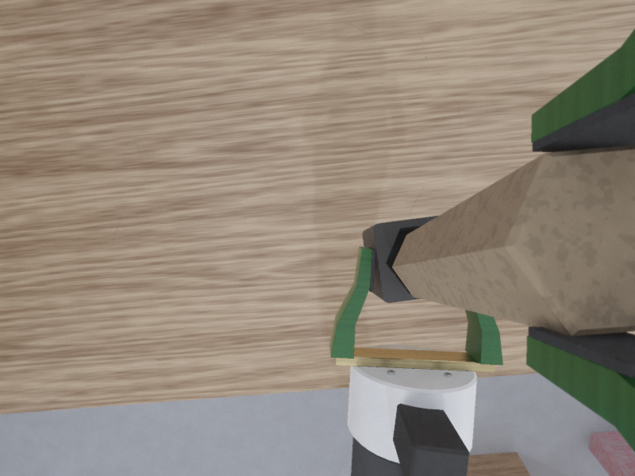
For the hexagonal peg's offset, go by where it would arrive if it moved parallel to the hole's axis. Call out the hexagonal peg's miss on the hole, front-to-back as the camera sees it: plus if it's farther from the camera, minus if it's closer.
-1.1 mm

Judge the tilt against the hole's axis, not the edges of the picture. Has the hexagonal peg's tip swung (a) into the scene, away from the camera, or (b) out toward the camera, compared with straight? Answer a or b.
a

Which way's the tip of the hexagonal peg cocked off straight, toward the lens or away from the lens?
Away

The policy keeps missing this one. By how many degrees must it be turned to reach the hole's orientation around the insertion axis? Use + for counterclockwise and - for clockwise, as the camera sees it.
3°

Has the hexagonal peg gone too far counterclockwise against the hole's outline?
No

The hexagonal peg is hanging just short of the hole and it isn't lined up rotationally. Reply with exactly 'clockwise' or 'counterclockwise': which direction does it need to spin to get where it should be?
counterclockwise

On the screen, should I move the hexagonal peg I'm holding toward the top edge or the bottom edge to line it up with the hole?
top

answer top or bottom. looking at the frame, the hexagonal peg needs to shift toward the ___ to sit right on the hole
top

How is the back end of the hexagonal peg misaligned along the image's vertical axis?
Tilted up

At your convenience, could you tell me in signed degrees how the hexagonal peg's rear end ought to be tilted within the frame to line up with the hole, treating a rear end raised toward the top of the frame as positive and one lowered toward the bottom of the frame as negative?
-3°
